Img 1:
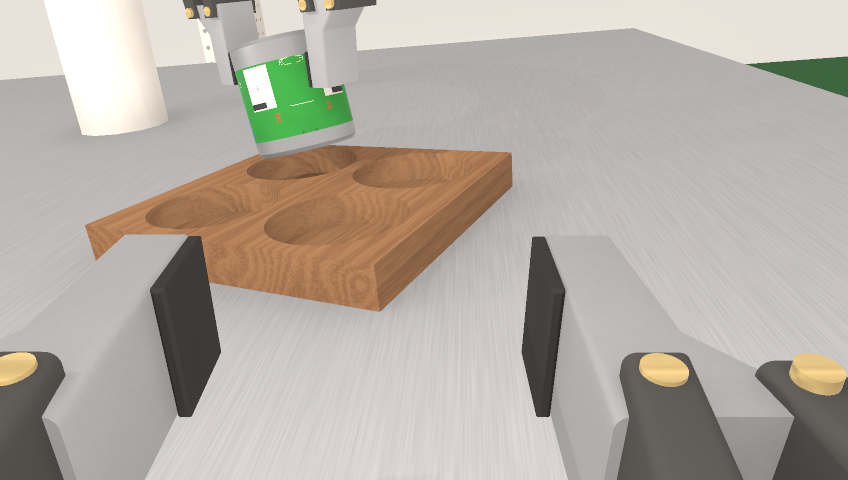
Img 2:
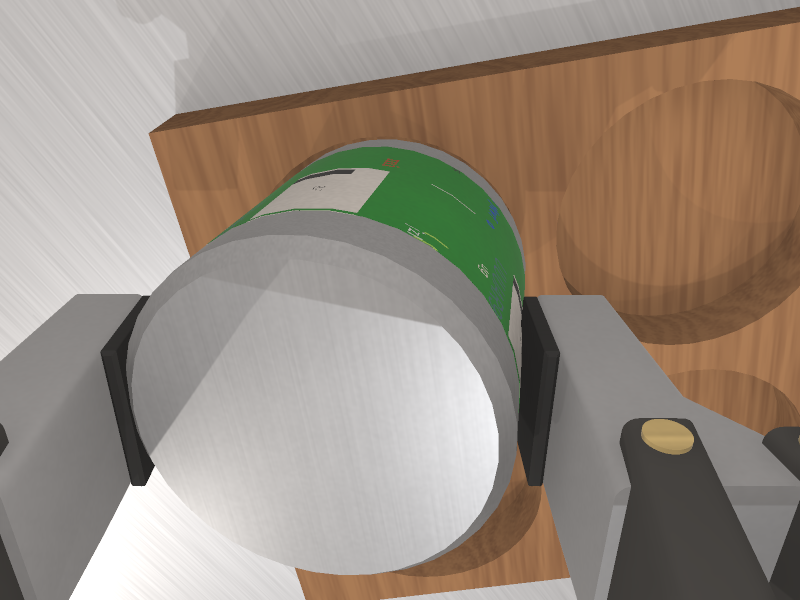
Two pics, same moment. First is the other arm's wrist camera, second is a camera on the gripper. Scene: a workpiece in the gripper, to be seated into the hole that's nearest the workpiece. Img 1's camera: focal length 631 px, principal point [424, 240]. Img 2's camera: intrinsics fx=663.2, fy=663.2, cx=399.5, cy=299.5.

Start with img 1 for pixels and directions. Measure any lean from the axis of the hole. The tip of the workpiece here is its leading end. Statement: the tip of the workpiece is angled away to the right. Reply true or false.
true
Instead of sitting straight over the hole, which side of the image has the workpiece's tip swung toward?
Right
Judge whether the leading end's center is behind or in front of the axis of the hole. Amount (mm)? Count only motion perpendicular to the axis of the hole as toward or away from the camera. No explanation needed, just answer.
behind, 2 mm
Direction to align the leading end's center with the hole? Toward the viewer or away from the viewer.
toward
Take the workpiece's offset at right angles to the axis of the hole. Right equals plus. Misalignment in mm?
4 mm
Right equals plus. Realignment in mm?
-4 mm
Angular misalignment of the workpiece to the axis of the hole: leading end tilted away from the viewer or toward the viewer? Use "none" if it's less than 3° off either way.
toward
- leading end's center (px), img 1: [309, 146]
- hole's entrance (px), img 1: [302, 163]
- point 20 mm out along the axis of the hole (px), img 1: [296, 123]
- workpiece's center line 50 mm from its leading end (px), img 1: [281, 45]
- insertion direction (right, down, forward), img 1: [0.08, 0.92, 0.38]
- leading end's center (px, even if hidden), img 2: [393, 267]
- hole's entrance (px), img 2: [385, 272]
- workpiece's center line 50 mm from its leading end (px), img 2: [315, 420]
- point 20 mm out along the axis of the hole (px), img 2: [383, 319]
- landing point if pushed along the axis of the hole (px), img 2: [394, 252]
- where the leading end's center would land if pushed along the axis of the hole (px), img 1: [311, 161]
